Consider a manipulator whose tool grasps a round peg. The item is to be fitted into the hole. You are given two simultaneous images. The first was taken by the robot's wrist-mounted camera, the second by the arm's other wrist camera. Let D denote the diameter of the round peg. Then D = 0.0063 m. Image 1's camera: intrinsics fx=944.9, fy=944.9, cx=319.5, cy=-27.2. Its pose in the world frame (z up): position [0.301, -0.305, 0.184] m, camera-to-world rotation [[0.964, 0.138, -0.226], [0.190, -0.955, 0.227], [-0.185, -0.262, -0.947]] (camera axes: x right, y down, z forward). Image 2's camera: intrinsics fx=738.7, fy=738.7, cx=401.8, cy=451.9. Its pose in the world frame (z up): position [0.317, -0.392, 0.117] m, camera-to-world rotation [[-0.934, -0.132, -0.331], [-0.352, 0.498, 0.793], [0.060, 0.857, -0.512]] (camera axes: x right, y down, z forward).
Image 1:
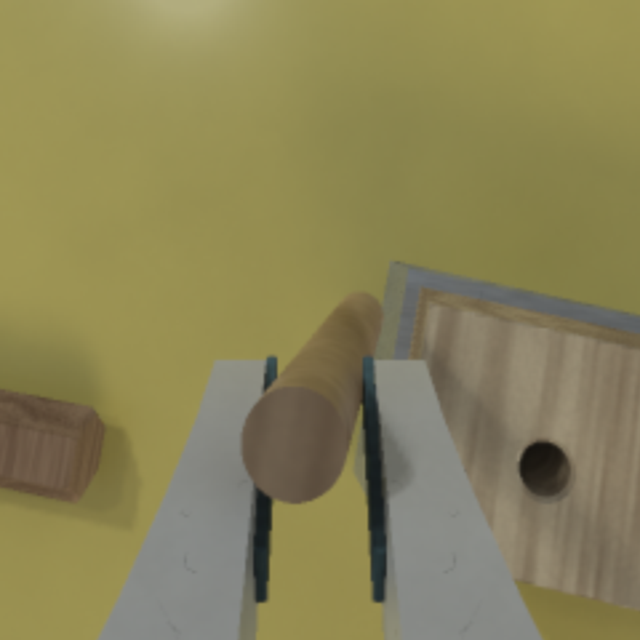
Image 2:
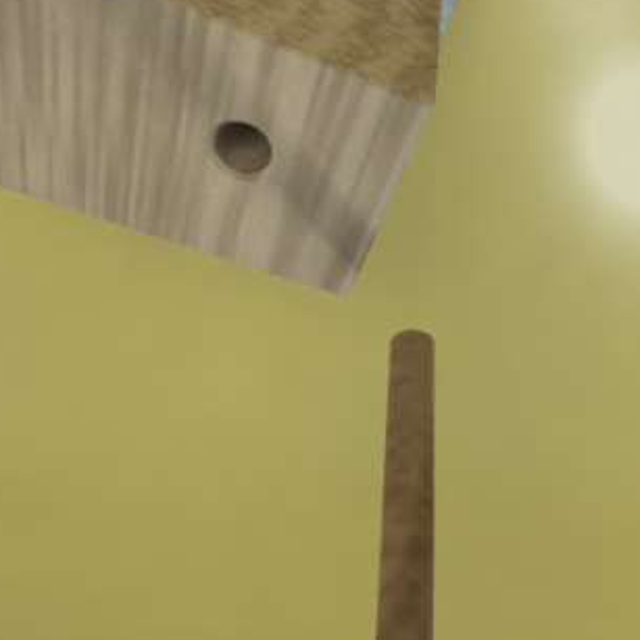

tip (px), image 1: x=359, y=316
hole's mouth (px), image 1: x=545, y=470
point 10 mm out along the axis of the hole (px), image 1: x=559, y=491
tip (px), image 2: x=412, y=345
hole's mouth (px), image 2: x=241, y=151
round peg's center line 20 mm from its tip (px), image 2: x=409, y=468
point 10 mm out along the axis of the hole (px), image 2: x=225, y=206
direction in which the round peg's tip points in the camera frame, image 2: [0.03, -0.84, 0.54]
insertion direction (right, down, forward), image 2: [0.06, -0.83, 0.55]
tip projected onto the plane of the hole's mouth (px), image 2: x=415, y=305
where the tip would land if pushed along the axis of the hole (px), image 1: x=360, y=310

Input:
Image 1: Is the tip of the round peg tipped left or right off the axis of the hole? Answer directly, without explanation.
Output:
right

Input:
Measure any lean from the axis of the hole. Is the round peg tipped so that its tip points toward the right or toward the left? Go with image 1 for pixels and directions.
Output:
Its tip points toward the right.

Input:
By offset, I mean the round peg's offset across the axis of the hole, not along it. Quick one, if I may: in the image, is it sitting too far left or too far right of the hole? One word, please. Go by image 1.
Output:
left

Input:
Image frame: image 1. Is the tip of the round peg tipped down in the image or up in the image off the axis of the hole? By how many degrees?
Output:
0°

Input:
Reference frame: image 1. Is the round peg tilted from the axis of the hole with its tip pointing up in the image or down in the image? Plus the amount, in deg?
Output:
0°

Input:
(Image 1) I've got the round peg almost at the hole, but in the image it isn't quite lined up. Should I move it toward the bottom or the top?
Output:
bottom
